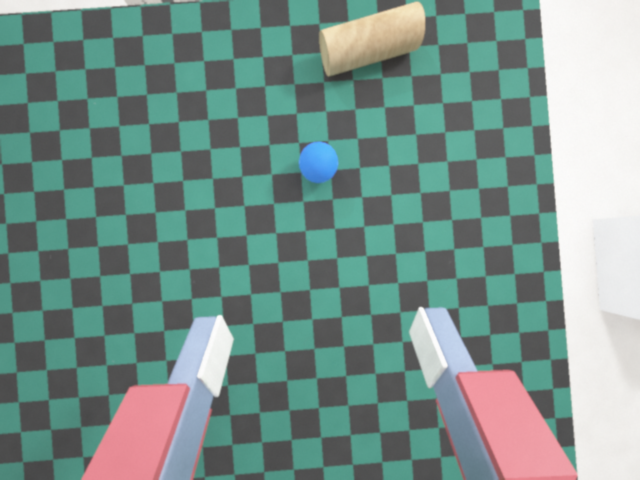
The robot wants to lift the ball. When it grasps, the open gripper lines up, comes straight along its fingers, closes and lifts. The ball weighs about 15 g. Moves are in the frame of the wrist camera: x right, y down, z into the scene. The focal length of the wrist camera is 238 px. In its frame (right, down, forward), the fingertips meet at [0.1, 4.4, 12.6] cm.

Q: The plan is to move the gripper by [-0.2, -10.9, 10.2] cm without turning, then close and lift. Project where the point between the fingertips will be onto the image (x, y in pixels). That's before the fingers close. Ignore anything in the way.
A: [318, 172]

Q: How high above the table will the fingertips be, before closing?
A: 1.6 cm

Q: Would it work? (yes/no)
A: yes

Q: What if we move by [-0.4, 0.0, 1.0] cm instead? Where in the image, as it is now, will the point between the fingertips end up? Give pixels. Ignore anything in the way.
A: [313, 317]

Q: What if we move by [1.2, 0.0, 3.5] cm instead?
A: [338, 305]

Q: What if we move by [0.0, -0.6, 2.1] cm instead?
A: [320, 301]

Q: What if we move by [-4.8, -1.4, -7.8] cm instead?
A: [83, 388]
